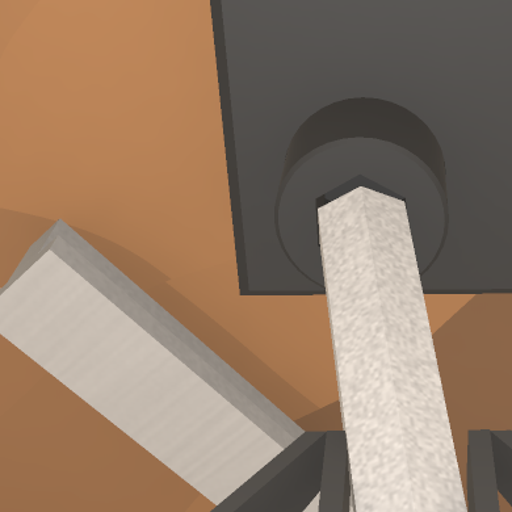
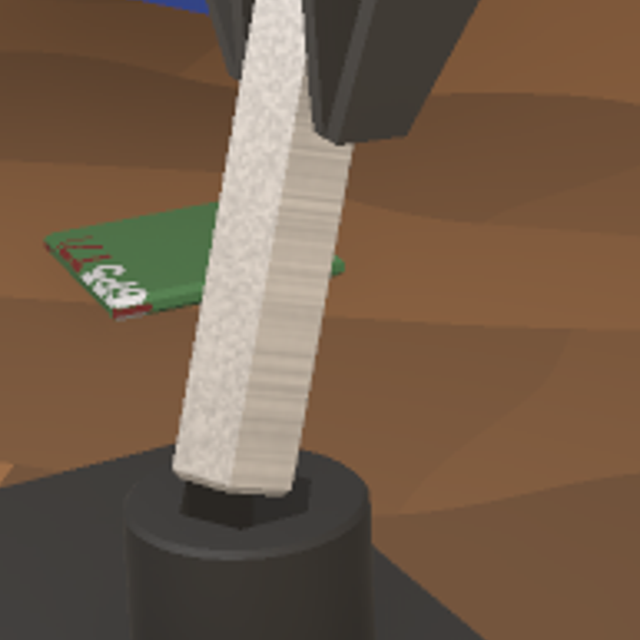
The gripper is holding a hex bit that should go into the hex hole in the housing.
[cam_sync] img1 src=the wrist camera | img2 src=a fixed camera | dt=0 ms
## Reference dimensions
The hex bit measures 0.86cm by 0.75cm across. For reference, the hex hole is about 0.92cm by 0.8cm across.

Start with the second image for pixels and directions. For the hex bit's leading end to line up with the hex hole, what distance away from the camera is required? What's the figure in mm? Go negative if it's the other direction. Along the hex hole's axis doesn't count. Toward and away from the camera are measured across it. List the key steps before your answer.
The second image: tip at (232, 481), hex hole at (246, 496)
The first image: tip at (360, 219), hex hole at (361, 222)
Let g be the gap along the axis, d the offset away from the second image's camera, and s the offset to the right in the second image
s ≈ -0.8 mm
In the second image it looks 1.0 mm out along the axis: 0.9 g + 0.44 d = 1.0
In the first image it looks -0.1 mm across the axis (right is positive): 0.95 d - 0.33 s = -0.1
Solving: g = 1.3 mm, d = -0.4 mm
Answer: 0.4
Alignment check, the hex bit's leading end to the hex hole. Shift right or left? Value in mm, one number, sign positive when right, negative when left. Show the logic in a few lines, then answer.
Tip at (232, 481), hex hole at (246, 496)
Gap along the axis ≈ 1.3 mm
Pushed straight in, it lands at (233, 500)
Its miss has a component of 13.1 px left
Scale that way ≈ 15.98 px/mm
Offset = 13.1 / 15.98 = 0.8 mm
Answer: 0.8
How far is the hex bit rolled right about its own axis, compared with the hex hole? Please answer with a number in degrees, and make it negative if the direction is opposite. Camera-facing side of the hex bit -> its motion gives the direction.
0
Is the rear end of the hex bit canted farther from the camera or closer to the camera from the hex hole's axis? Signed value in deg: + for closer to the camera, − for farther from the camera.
-15
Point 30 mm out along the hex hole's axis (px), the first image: (346, 421)
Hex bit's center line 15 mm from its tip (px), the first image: (382, 350)
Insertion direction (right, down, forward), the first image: [0.01, -0.54, 0.84]
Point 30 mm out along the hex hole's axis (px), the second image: (222, 46)
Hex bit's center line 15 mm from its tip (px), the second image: (273, 246)
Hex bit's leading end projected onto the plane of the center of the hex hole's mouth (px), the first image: (361, 213)
